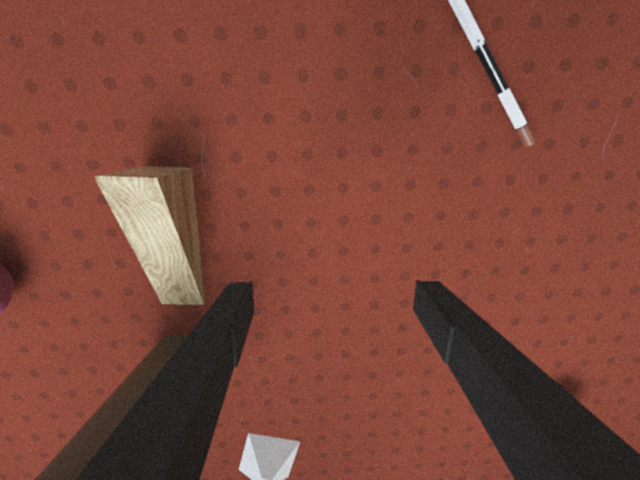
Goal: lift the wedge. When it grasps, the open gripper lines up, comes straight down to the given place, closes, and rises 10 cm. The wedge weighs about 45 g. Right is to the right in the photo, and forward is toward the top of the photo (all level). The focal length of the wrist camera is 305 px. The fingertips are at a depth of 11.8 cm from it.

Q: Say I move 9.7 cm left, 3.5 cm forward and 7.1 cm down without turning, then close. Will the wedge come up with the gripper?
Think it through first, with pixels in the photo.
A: Open fingertips: (95, 179) and (208, 179)
Their height above the table: 2.7 cm
Way in: clear.
The fingers overlap it by 2.0 cm from their tips.
Width at the pads: 3.0 cm
Once gripped, the pads press on it head-on.
Weight: about 45 g
Center of mass: (163, 226), 3.2 cm horizontally from the middle of where it's gripped
The pads can hold that.
Answer: Yes.

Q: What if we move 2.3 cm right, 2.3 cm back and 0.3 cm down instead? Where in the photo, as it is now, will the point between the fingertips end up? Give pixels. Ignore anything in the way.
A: (387, 340)

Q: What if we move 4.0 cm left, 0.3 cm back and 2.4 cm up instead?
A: (213, 344)

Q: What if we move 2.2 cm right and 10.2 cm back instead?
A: (375, 476)
